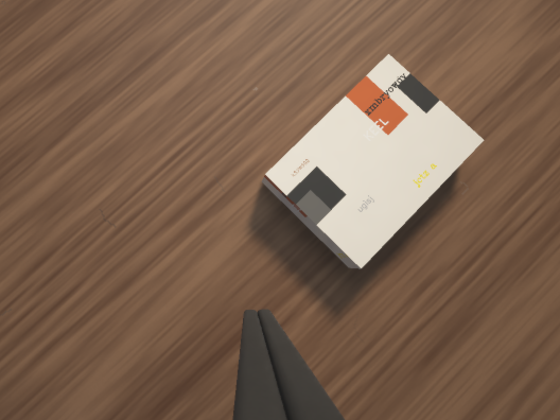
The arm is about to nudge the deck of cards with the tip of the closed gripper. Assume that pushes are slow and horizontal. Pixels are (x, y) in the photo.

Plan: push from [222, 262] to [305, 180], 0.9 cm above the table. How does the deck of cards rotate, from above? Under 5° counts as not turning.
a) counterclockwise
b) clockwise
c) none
b
